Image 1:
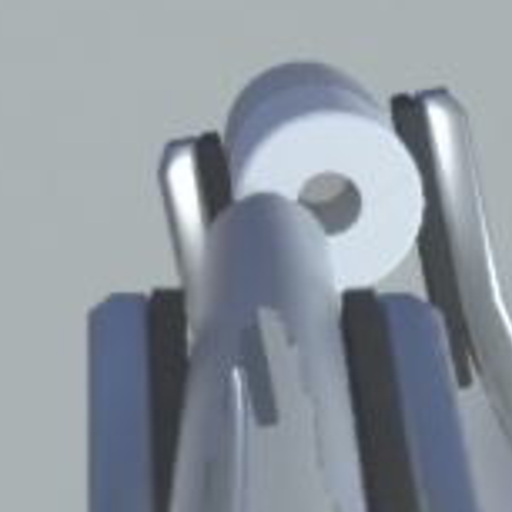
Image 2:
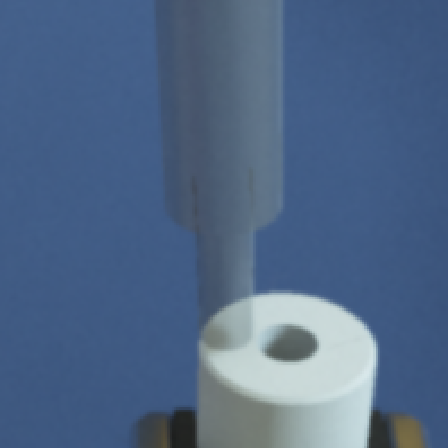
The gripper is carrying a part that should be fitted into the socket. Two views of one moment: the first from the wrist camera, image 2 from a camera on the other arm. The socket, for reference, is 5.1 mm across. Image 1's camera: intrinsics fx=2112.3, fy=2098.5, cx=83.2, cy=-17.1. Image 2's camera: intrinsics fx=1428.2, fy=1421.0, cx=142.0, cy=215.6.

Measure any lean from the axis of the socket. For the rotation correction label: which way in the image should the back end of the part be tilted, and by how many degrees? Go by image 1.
Right, 3°

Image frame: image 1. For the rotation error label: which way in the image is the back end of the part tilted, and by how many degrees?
Left, 3°

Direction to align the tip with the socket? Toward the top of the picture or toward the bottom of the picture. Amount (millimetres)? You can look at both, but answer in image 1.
up, 1 mm

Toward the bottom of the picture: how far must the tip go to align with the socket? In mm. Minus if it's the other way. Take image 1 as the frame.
-1
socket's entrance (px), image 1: (329, 203)
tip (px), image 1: (266, 218)
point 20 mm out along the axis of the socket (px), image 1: (353, 263)
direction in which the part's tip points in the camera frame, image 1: [0.08, -0.10, 0.99]
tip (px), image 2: (226, 335)
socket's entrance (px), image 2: (287, 343)
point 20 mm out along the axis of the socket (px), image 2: (301, 134)
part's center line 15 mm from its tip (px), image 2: (222, 180)
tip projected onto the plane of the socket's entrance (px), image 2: (226, 342)
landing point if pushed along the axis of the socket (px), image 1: (265, 215)
